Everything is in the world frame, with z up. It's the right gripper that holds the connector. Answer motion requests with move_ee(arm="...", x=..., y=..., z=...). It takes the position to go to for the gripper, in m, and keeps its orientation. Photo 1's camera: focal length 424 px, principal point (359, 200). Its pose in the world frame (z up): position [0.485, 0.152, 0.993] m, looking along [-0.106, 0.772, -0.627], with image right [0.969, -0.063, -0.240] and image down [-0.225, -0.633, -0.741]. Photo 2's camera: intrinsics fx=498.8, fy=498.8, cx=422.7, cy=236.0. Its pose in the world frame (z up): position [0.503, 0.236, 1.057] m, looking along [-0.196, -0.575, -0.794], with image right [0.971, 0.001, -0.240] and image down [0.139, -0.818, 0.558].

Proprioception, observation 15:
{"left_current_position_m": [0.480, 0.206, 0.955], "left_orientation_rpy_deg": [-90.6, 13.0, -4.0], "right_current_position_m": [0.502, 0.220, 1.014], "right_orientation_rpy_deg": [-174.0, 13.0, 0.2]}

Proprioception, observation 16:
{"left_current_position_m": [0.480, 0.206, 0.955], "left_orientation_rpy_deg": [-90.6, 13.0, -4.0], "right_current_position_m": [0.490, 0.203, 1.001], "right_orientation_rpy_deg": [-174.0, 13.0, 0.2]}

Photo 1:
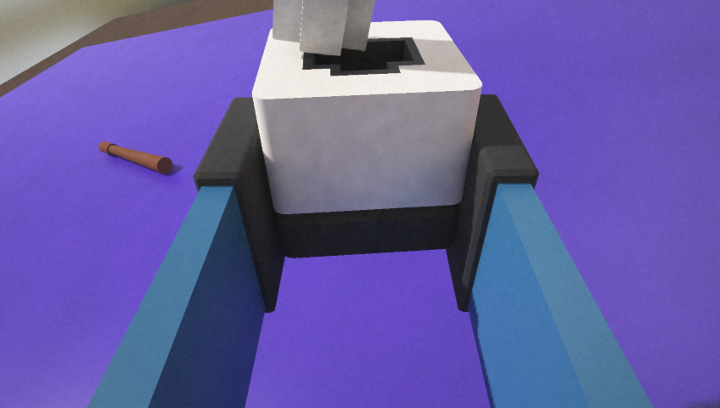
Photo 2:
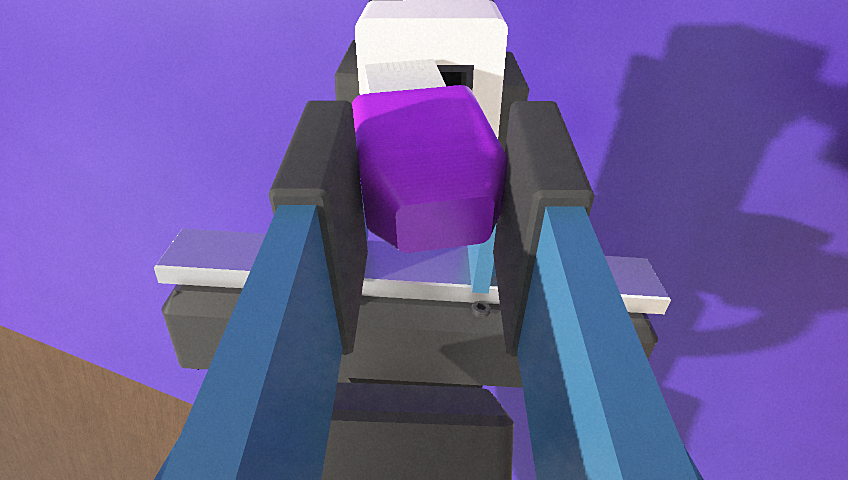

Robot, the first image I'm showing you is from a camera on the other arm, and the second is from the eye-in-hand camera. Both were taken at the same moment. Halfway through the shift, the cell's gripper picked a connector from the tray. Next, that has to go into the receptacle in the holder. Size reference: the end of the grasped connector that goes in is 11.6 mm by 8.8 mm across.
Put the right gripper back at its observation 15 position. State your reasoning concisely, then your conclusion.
Now at [0.490, 0.203, 1.001]
Move by [0.012, 0.017, 0.013]
x: 0.490 + 0.012 = 0.502
y: 0.203 + 0.017 = 0.220
z: 1.001 + 0.013 = 1.014
So: move_ee(arm="right", x=0.502, y=0.220, z=1.014)
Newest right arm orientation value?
[-174.0, 13.0, 0.2]
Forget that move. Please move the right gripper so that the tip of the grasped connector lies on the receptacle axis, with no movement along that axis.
move_ee(arm="right", x=0.495, y=0.200, z=1.000)
